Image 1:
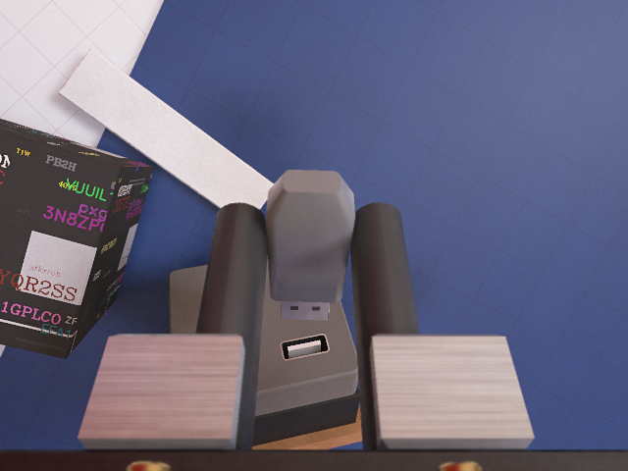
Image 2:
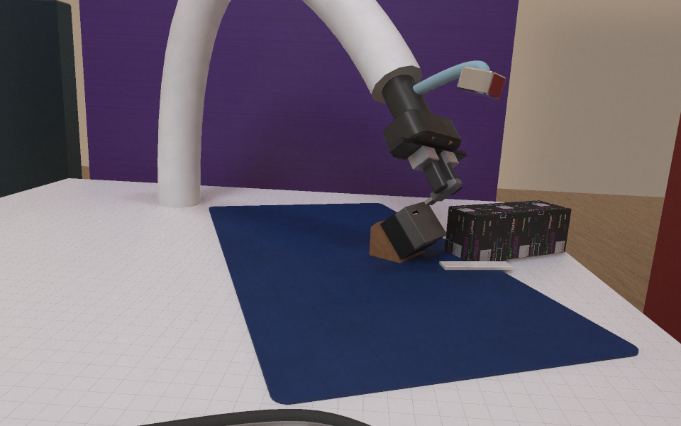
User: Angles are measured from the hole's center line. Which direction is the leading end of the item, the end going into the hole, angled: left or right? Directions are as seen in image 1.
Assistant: left
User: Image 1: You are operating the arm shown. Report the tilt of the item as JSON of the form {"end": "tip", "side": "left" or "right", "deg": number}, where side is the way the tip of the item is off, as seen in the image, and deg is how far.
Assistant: {"end": "tip", "side": "left", "deg": 3}
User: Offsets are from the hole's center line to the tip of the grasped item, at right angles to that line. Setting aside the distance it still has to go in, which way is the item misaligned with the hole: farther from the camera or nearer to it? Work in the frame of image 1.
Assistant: Nearer
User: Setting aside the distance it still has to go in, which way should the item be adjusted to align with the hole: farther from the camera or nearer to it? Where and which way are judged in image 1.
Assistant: Farther
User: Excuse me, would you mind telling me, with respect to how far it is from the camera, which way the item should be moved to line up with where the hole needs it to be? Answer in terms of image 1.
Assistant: Farther from the camera
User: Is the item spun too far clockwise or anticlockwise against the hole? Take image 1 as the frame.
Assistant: clockwise
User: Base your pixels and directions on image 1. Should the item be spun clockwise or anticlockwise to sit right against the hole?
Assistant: anticlockwise
